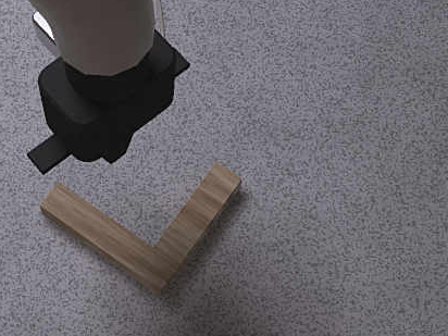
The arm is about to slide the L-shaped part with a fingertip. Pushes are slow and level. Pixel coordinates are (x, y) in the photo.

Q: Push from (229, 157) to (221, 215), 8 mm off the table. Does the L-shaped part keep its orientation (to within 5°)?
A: No.
